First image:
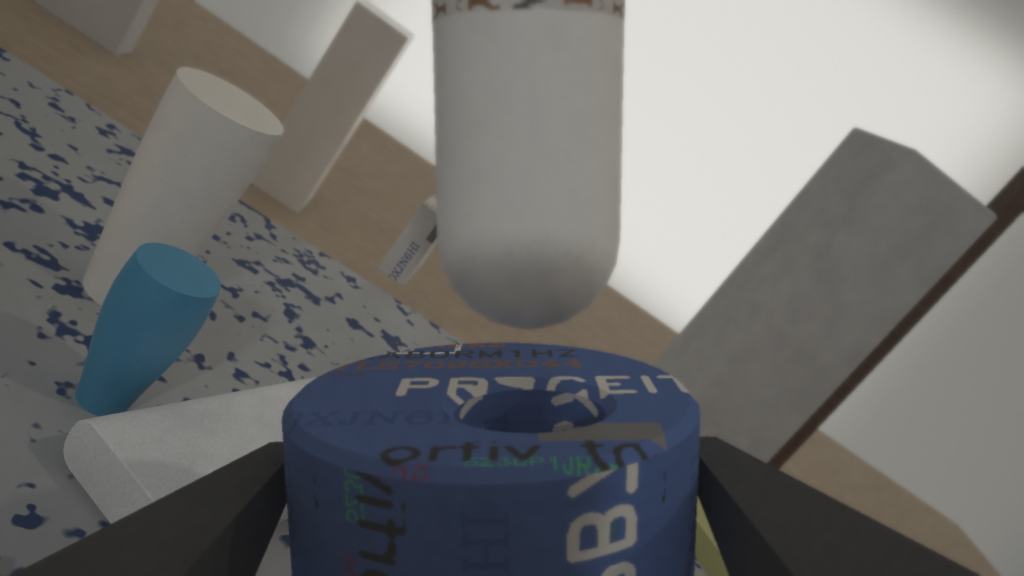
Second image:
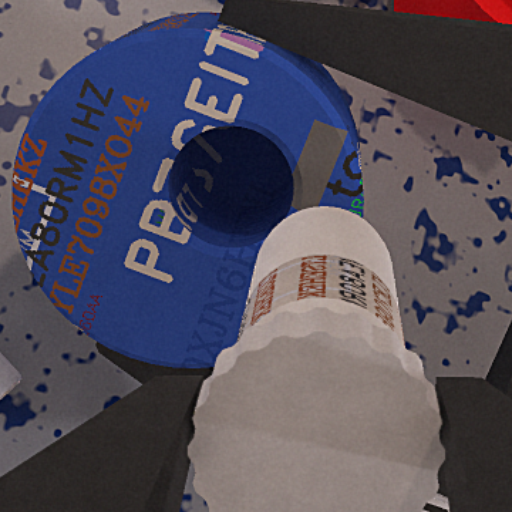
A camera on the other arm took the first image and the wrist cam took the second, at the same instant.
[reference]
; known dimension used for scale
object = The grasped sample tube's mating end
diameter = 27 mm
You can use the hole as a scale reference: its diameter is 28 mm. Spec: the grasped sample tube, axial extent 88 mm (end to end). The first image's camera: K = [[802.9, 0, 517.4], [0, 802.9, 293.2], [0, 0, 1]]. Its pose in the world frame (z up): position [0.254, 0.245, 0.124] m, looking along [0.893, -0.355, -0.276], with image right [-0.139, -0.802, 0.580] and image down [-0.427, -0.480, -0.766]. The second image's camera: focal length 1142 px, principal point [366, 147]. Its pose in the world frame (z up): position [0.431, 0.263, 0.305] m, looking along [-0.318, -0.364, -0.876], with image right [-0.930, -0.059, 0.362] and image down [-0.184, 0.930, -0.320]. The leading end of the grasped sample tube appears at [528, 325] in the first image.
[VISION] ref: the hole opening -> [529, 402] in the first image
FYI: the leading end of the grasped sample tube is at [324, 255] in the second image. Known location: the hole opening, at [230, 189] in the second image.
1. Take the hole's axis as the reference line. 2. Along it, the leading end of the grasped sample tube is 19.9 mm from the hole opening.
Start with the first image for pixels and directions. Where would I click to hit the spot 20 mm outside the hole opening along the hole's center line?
[529, 295]
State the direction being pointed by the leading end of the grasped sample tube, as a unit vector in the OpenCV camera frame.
[0.01, 0.98, 0.19]
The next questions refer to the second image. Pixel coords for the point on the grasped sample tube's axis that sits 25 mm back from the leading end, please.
[323, 295]
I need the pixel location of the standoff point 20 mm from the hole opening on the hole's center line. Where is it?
[221, 212]
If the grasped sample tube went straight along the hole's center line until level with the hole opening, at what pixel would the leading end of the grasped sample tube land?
[325, 229]
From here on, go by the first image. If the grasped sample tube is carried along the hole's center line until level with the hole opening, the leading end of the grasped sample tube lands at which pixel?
[529, 449]
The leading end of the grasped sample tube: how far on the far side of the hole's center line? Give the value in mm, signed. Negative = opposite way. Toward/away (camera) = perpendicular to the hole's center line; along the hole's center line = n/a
-23.1
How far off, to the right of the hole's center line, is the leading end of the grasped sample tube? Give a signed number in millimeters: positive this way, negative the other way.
-0.1
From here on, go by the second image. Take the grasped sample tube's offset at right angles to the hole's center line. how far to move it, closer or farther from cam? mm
closer, 4.5 mm
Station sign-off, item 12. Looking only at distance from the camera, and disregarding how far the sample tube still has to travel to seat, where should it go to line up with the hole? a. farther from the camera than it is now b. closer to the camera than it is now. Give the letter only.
b
